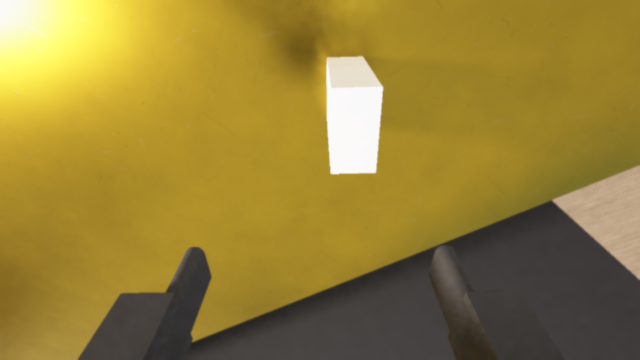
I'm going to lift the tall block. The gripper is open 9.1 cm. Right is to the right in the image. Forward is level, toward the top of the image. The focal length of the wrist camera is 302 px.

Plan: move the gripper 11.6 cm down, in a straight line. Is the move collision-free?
Yes.

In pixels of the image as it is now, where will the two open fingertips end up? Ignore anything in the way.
[257, 141] and [381, 140]

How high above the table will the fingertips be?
6.9 cm
